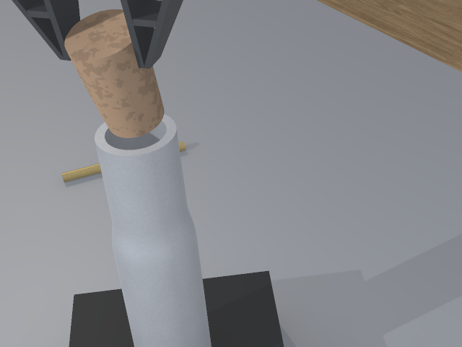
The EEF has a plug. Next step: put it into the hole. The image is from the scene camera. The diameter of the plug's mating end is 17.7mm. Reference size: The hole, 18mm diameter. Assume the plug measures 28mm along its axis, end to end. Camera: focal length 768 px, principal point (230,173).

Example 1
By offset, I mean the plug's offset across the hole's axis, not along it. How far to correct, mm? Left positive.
1 mm
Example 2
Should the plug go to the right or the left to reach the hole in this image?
The left
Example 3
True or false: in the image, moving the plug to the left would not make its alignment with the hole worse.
True
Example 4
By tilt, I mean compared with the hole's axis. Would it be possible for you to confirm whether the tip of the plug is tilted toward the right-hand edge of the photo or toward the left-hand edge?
It is tilted toward the right-hand edge.
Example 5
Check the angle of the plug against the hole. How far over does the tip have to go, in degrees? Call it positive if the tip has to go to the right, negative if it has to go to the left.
-10°
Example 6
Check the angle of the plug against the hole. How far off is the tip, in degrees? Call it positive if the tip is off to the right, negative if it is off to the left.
+10°
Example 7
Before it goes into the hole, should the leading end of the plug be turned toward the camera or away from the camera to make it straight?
toward
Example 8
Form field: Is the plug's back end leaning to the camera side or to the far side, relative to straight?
The back end leans 10° to the camera side.
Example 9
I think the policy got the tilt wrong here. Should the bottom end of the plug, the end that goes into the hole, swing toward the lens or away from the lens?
toward
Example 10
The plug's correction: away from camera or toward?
Away from the camera.
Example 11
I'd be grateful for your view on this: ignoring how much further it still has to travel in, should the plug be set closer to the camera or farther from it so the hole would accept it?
farther
